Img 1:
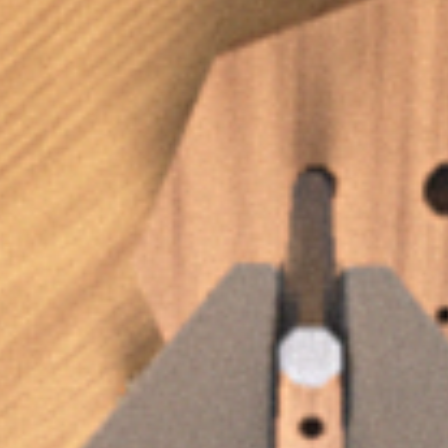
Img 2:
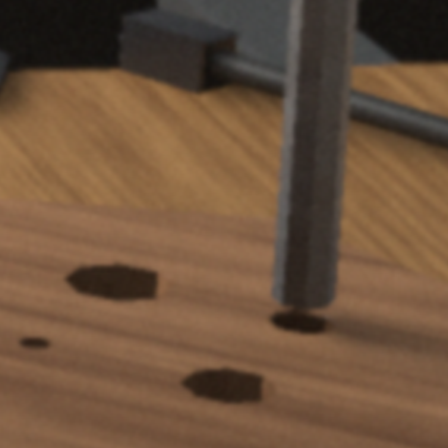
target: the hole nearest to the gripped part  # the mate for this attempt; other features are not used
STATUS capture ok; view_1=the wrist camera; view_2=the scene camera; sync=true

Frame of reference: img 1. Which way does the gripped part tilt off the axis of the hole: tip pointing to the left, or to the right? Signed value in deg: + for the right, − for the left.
-3
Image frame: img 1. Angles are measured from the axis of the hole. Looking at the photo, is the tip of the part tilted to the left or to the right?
To the left.
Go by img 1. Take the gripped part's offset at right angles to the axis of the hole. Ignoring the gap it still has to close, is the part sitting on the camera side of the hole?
No
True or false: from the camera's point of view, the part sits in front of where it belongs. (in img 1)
False
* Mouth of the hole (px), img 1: (316, 185)
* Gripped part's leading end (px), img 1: (311, 192)
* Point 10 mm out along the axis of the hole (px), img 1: (313, 201)
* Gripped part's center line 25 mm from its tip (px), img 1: (311, 240)
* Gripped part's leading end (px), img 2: (303, 298)
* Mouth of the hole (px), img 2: (303, 321)
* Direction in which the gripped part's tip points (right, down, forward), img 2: [-0.08, 0.95, 0.30]
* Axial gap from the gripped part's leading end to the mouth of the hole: 2.6 mm
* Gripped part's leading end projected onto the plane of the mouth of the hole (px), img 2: (301, 318)
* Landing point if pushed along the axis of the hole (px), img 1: (312, 188)
